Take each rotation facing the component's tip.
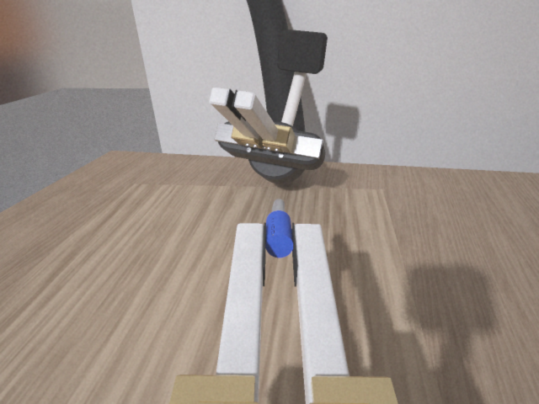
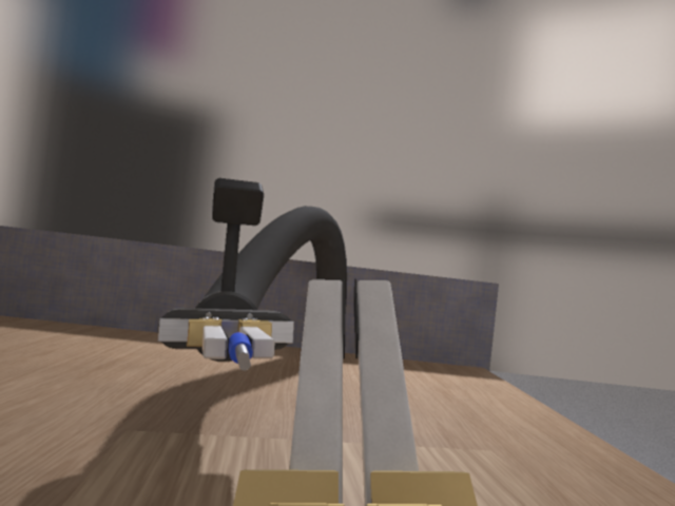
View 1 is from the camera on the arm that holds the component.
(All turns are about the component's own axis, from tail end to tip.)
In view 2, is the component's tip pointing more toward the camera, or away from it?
toward

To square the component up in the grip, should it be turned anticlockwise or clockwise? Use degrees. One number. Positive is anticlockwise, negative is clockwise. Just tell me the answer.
-15
